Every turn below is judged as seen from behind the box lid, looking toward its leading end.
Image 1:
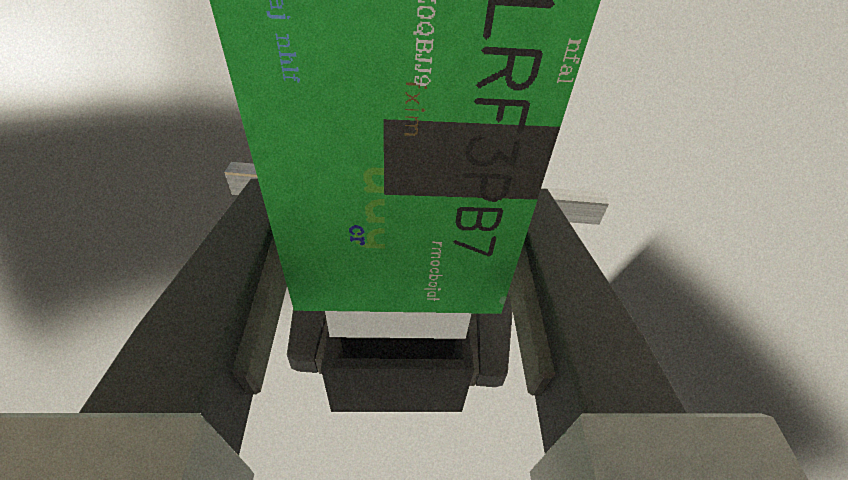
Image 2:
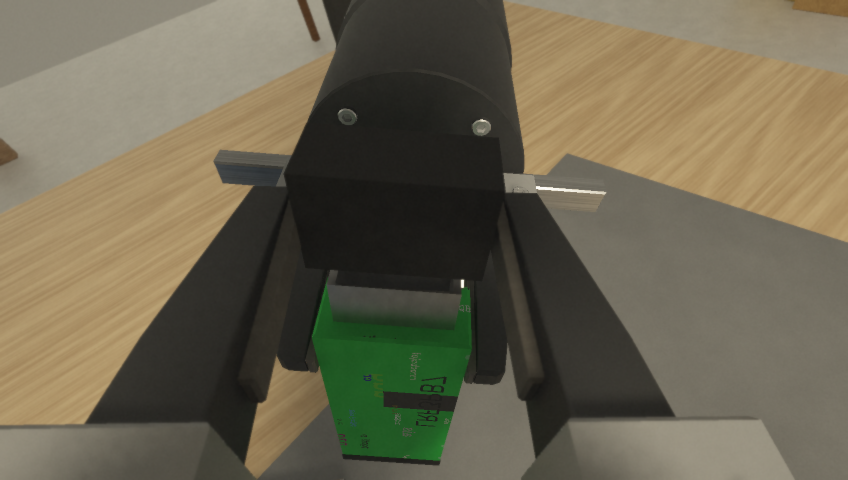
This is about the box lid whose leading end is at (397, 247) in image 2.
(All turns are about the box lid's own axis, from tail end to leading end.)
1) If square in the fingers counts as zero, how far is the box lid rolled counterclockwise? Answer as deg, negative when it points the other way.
-5

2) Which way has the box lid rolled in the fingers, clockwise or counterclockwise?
Clockwise
